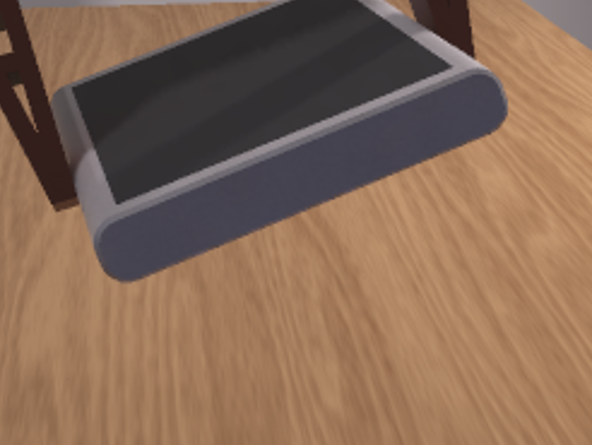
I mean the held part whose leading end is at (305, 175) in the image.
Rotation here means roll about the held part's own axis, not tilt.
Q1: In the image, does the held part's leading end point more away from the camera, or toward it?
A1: Toward

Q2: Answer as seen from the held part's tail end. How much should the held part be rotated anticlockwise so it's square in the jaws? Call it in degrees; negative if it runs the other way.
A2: 5.4
